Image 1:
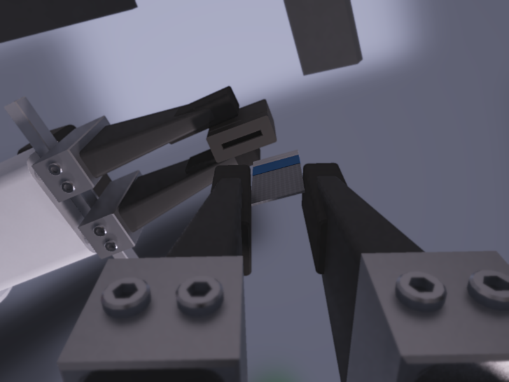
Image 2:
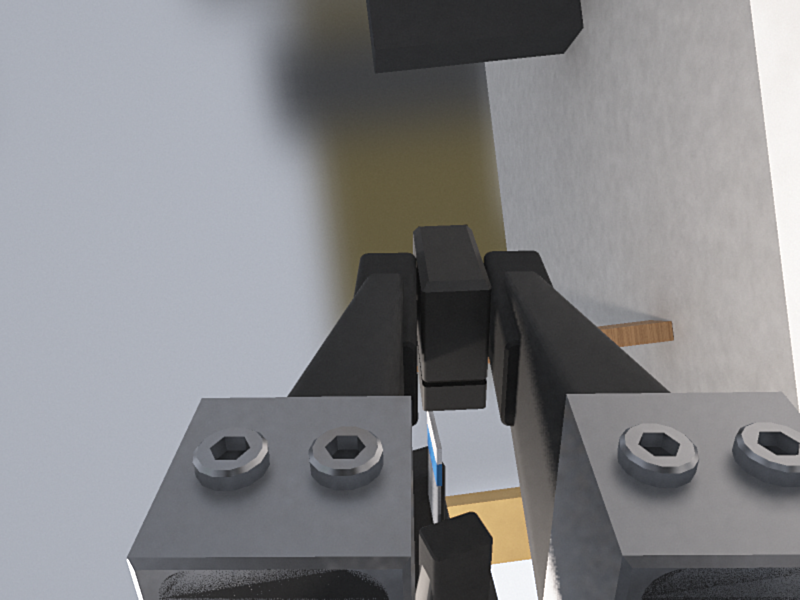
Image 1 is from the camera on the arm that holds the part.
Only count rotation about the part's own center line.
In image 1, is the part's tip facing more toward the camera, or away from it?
Away

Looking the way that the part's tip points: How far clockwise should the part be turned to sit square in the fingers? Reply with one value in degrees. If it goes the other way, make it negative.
16

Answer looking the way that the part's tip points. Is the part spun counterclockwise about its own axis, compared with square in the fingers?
Yes

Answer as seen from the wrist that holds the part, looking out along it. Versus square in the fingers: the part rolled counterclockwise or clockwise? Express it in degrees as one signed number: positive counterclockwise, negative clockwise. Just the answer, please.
16

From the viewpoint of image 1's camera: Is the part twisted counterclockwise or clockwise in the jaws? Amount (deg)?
Counterclockwise, 16 degrees
